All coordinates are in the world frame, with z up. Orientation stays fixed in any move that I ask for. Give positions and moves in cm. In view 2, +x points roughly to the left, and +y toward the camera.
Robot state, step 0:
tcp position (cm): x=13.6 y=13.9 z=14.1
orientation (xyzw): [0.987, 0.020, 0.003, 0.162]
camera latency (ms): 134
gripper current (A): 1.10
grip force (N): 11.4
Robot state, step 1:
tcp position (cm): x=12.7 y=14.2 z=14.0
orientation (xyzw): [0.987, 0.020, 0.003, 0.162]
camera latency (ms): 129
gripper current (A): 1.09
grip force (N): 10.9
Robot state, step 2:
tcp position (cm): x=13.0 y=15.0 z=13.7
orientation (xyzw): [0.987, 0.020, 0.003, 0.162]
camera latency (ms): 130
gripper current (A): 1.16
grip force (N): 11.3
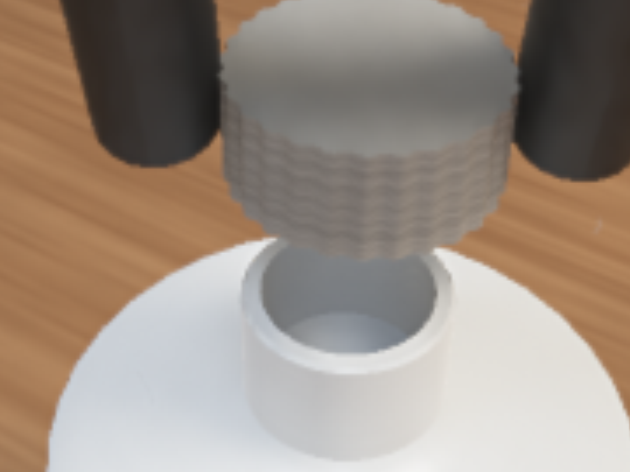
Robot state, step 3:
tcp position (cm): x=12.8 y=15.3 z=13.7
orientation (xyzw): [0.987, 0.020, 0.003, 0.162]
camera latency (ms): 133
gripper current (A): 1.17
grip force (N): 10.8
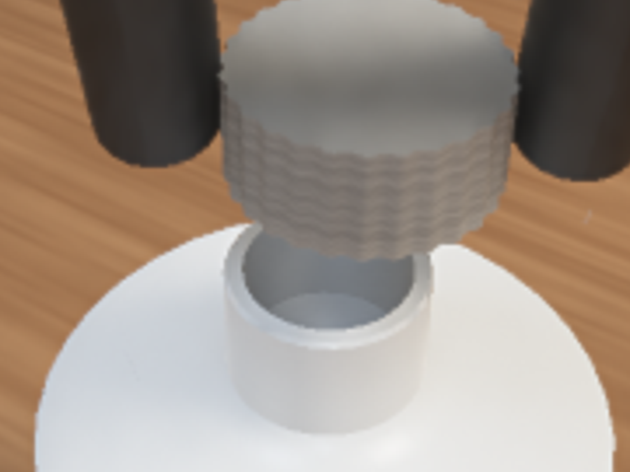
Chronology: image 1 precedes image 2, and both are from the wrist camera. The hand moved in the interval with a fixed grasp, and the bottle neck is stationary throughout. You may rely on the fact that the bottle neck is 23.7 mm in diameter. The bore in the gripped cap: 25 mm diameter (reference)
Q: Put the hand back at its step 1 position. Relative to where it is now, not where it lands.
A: x=-0.1 y=-1.1 z=0.3
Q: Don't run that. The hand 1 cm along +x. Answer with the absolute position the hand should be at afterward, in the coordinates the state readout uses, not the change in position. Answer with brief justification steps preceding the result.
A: Now at x=12.8 y=15.3 z=13.7
Move by x=1.0 y=0.0 z=0.0
x: 12.8 + 1.0 = 13.8
y: 15.3 + 0.0 = 15.3
z: 13.7 + 0.0 = 13.7
Answer: x=13.8 y=15.3 z=13.7
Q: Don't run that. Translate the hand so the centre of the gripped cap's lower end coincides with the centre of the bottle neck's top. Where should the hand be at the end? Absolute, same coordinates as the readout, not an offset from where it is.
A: x=13.2 y=14.9 z=11.9
